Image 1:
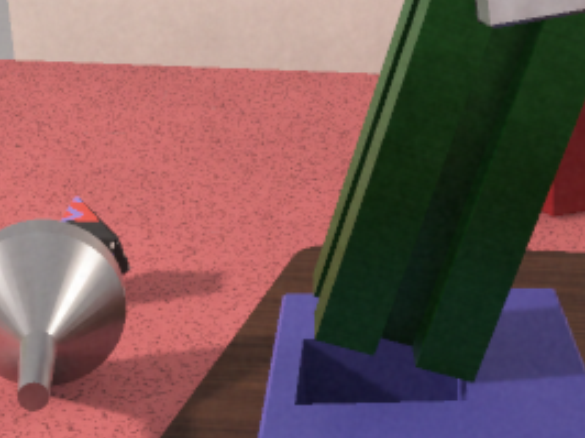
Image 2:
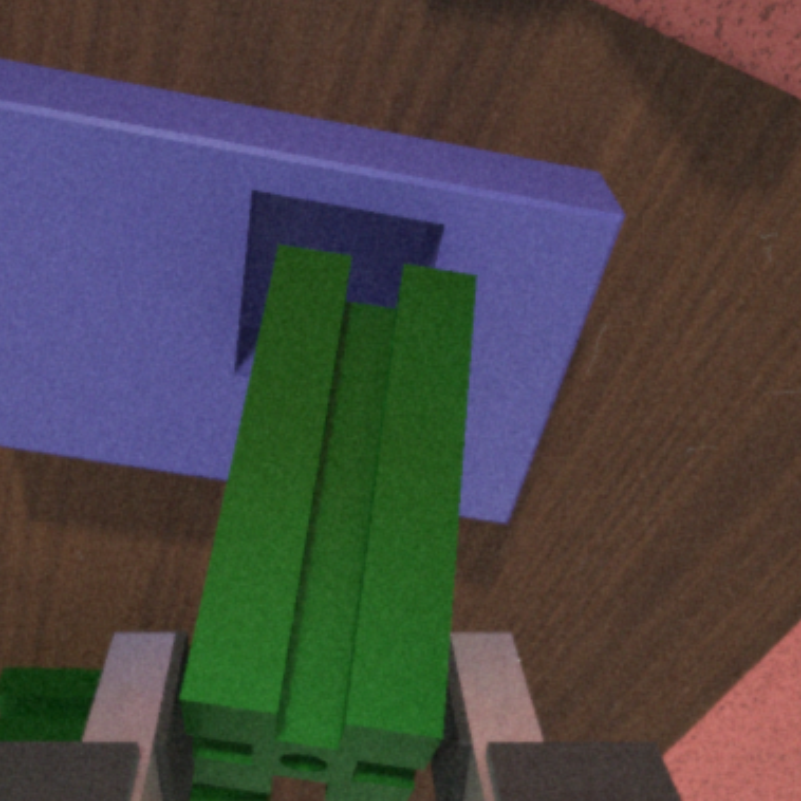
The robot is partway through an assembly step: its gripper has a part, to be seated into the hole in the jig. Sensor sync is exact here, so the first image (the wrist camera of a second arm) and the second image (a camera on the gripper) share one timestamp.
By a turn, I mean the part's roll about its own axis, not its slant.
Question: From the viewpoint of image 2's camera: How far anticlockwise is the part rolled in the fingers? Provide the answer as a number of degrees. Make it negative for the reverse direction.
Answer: -4.0

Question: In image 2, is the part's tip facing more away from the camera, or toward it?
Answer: Away
